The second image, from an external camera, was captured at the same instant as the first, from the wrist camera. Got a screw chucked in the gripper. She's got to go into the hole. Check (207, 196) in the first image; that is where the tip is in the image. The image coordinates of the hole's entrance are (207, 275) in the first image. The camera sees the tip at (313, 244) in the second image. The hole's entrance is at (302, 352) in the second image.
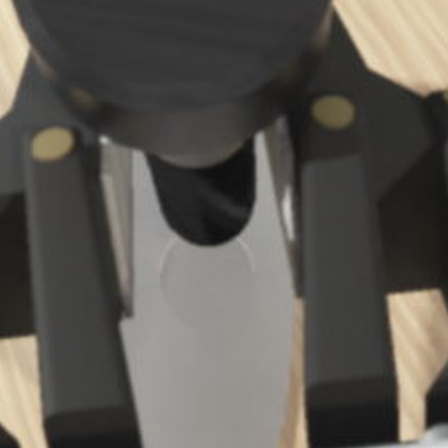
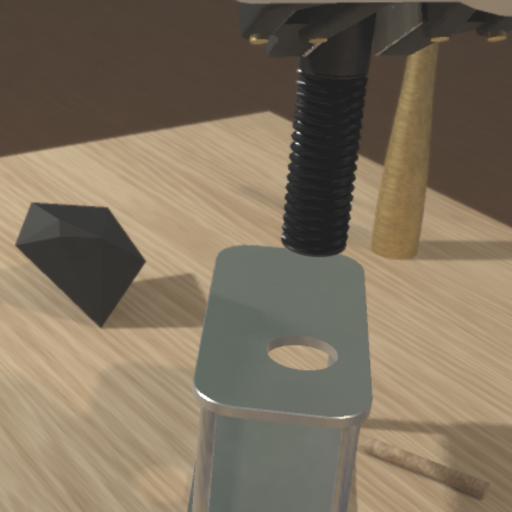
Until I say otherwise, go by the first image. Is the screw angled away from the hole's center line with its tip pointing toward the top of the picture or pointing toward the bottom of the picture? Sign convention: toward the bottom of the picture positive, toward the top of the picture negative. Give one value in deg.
0
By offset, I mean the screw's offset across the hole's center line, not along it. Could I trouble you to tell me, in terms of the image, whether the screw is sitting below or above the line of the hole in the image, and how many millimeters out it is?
Above, 8 mm
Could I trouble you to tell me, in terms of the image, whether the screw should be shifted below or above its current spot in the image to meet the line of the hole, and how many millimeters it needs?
Below, 8 mm
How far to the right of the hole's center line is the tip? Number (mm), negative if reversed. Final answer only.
+2
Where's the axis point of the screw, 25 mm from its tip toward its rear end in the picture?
(202, 159)
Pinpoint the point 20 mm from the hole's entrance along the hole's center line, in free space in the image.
(203, 255)
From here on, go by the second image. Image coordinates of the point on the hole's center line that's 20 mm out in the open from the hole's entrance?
(308, 293)
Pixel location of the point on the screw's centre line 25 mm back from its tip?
(322, 166)
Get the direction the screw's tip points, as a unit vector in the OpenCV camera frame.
[-0.01, 0.90, 0.44]
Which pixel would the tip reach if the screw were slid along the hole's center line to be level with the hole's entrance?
(302, 339)
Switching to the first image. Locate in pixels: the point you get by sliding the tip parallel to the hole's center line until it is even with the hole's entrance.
(213, 233)
